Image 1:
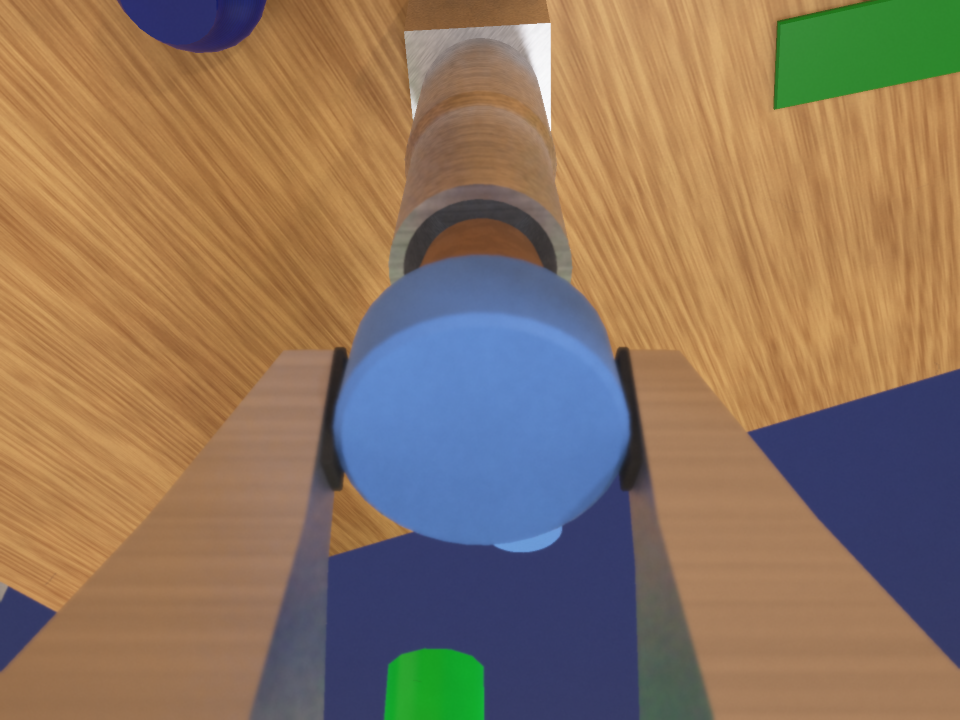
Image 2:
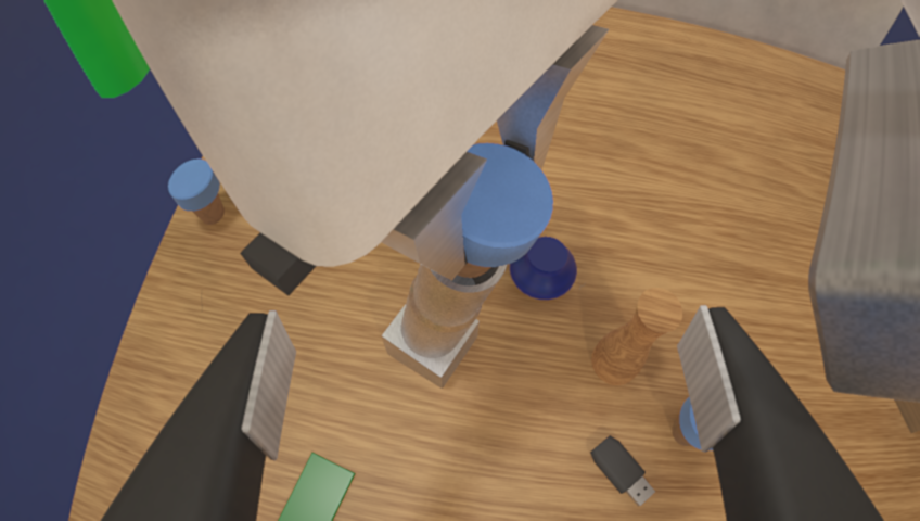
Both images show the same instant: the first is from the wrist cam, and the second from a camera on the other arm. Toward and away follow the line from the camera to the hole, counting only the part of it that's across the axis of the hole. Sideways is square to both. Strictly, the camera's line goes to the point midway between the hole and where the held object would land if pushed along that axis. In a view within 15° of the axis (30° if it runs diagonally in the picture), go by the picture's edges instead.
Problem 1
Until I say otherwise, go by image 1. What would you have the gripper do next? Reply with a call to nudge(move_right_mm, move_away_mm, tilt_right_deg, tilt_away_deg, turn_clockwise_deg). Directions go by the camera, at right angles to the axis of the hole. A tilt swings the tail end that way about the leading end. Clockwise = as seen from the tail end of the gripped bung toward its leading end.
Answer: nudge(-0.2, 0.3, 0, 0, 0)
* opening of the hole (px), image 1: [480, 272]
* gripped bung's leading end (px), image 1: [481, 273]
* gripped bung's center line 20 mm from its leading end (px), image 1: [481, 339]
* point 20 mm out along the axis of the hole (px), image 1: [480, 337]
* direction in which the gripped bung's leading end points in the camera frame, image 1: [0.00, -0.55, 0.84]
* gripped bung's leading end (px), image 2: [467, 252]
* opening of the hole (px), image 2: [466, 252]
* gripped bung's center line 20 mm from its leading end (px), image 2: [479, 227]
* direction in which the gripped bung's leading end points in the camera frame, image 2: [-0.17, 0.38, 0.91]
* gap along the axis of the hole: 1 mm
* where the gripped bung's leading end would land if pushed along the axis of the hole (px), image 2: [467, 253]
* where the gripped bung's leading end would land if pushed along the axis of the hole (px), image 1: [481, 270]
